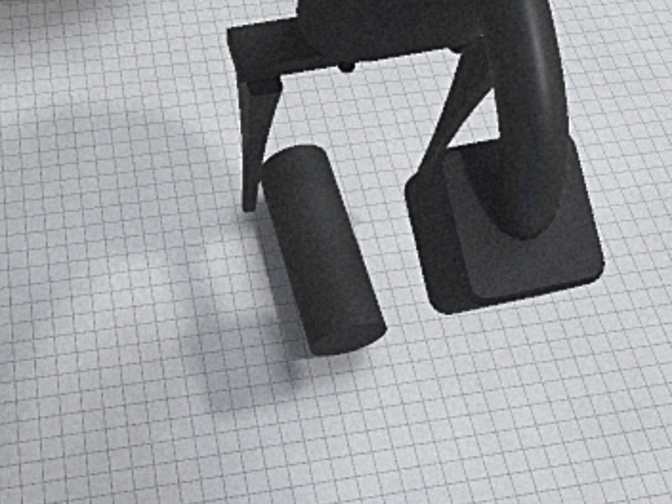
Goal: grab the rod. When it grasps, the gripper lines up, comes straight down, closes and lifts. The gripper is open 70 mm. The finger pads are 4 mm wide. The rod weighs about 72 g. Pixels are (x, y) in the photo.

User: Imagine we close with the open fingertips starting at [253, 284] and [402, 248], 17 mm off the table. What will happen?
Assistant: It's held firmly, and lifts cleanly.
